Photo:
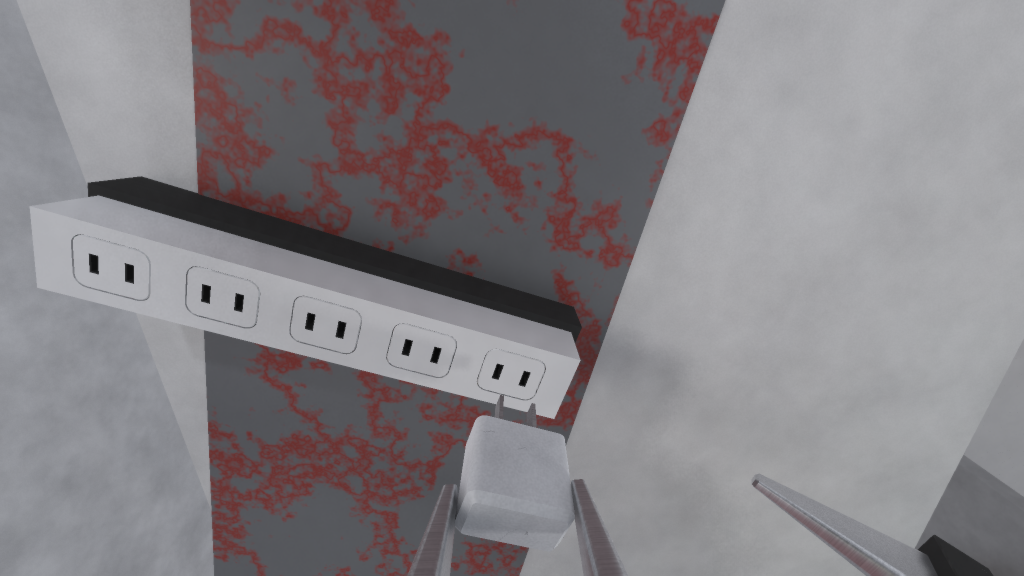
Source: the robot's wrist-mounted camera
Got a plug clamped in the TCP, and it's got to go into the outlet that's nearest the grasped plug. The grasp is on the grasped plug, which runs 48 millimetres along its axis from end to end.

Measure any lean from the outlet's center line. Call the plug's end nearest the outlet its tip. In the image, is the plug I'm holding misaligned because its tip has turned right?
Yes

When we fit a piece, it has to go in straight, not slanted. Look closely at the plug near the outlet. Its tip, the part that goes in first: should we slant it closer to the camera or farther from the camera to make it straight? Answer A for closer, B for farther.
B

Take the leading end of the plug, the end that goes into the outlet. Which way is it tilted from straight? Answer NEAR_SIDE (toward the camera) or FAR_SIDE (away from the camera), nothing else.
NEAR_SIDE

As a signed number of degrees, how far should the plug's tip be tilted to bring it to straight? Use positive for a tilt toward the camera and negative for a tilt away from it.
-5°

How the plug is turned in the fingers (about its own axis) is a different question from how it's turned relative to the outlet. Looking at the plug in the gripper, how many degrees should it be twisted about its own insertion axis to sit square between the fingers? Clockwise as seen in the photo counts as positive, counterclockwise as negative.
-19°

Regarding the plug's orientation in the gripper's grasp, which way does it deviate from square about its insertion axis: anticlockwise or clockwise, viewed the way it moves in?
Clockwise

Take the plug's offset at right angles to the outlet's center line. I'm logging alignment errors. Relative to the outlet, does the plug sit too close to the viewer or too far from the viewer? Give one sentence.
It sits too close to the viewer.

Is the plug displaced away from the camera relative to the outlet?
No

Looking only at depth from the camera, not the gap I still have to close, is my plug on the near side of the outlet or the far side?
It's on the near side.

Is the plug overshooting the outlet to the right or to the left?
right
